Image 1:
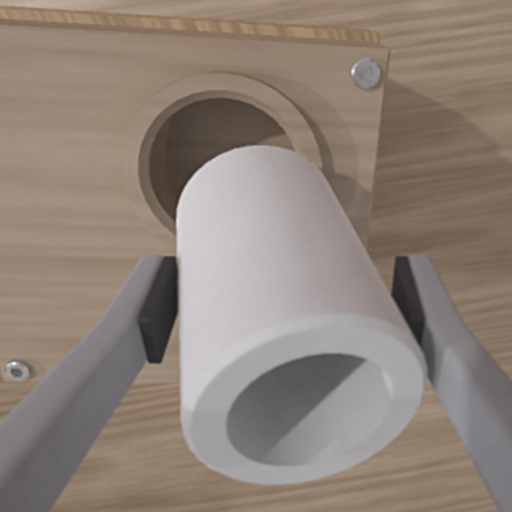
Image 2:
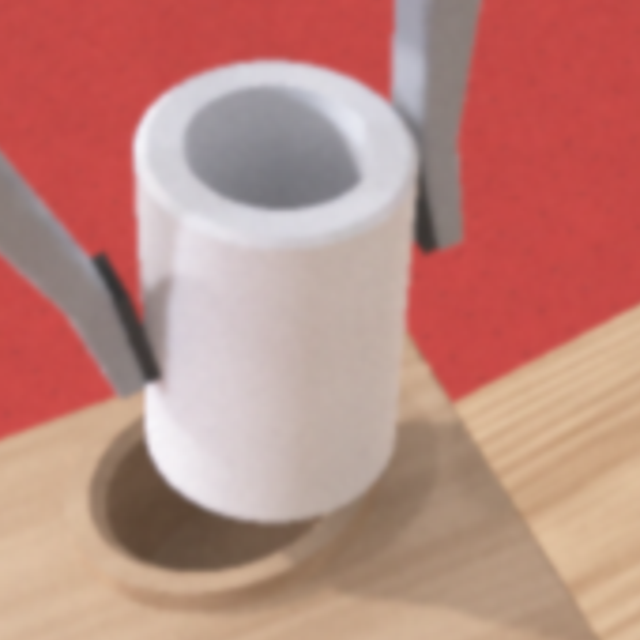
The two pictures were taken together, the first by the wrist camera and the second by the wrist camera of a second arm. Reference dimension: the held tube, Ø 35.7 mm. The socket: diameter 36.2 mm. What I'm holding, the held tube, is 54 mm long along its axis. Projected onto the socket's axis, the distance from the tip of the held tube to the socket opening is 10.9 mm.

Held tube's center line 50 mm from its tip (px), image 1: [306, 394]
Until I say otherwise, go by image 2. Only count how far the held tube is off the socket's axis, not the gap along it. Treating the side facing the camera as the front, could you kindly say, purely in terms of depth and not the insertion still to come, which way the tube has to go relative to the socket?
Toward the back
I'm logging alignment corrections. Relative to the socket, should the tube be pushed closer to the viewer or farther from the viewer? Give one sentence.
It should be pushed farther from the viewer.
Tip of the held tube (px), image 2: [272, 426]
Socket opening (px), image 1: [223, 176]
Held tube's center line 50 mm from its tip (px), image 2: [277, 167]
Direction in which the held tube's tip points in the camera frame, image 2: [-0.13, 0.65, 0.75]
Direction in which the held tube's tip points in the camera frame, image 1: [-0.22, -0.55, 0.80]
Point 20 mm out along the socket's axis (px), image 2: [189, 377]
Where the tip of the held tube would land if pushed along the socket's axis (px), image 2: [287, 478]
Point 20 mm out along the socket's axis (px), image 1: [214, 206]
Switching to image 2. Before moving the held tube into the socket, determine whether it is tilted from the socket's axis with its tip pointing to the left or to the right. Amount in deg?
Left, 11 deg
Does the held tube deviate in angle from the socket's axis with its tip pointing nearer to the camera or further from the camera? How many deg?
Further, 7 deg
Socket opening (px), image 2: [220, 474]
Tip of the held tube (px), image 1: [258, 218]
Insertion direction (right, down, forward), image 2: [0.10, 0.69, 0.71]
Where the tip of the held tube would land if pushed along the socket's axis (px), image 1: [259, 202]
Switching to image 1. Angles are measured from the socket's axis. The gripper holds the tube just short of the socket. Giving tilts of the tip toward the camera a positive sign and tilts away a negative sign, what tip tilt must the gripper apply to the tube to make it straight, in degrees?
-7°
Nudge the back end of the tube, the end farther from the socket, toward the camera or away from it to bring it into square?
Toward the camera
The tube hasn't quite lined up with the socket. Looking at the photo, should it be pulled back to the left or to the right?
It should be pulled back to the left.
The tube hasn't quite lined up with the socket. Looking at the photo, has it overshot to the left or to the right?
It has overshot to the right.
